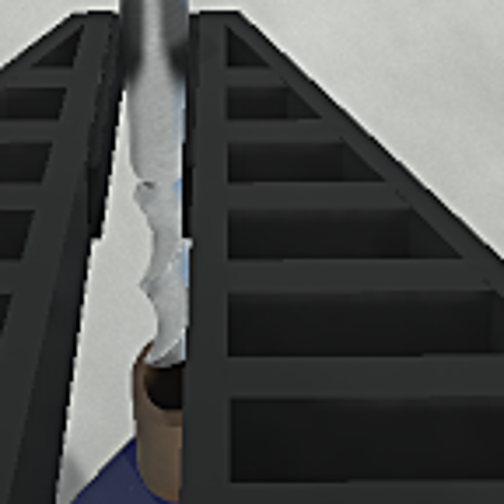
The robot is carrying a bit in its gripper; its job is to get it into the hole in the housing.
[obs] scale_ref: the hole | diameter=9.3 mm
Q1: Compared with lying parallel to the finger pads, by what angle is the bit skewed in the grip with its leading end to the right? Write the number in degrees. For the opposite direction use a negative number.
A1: 0.0
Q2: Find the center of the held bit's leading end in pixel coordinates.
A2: (170, 352)
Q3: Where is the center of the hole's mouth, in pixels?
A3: (174, 377)
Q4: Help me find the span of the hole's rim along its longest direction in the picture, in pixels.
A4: 67 px
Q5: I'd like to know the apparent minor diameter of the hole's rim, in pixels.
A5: 60 px
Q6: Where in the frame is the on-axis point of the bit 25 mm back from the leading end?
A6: (165, 252)
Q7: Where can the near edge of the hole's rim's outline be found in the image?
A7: (176, 411)
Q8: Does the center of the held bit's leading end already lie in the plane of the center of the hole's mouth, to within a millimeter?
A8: no
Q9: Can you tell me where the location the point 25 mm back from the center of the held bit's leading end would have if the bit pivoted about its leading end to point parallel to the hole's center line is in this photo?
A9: (165, 252)
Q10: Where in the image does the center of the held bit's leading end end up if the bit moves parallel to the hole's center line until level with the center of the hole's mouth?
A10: (171, 374)
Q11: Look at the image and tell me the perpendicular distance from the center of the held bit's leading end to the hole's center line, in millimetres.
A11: 0.7 mm
